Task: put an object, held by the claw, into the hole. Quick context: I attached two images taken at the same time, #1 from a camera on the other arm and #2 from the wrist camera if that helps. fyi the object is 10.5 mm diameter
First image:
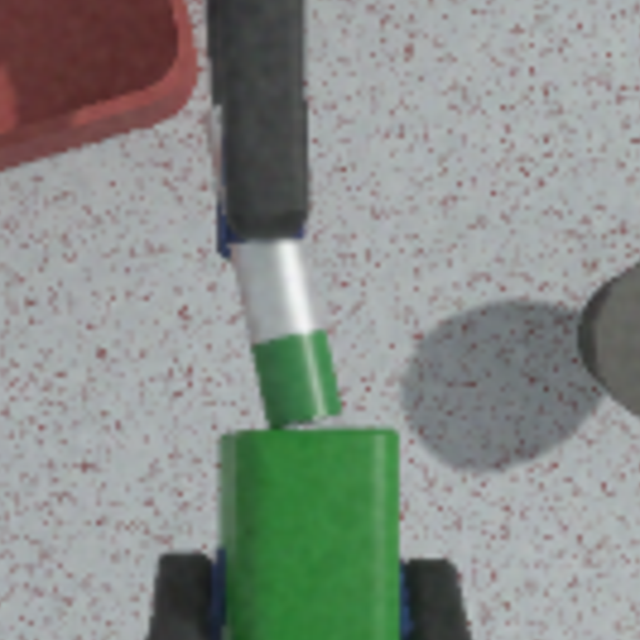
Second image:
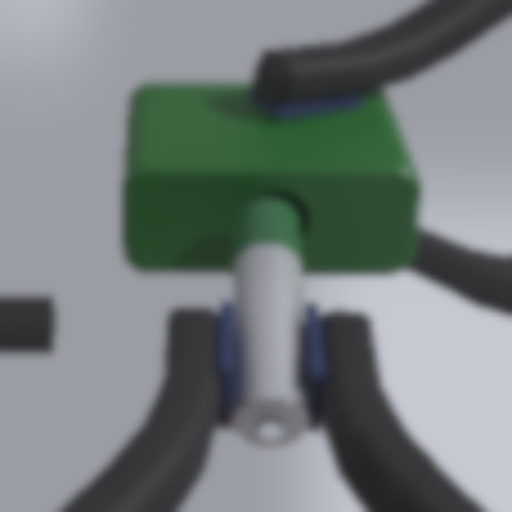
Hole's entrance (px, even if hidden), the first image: (305, 431)
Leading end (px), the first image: (305, 423)
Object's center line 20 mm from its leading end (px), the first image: (275, 280)
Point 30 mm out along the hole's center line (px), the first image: (304, 207)
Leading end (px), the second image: (265, 222)
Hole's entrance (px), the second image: (275, 220)
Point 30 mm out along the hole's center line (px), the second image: (290, 317)
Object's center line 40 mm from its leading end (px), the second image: (269, 402)
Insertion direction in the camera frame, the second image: [0.04, -0.49, 0.87]
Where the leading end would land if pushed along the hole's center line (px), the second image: (265, 219)
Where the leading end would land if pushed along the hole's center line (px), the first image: (305, 431)
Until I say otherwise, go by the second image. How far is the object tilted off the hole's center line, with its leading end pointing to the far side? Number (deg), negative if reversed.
-11
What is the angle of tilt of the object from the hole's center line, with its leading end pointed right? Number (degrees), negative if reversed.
4
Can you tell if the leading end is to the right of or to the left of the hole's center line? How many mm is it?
Left, 1.5 mm
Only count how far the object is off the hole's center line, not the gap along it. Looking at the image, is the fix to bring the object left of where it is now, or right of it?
The fix is to bring it right.
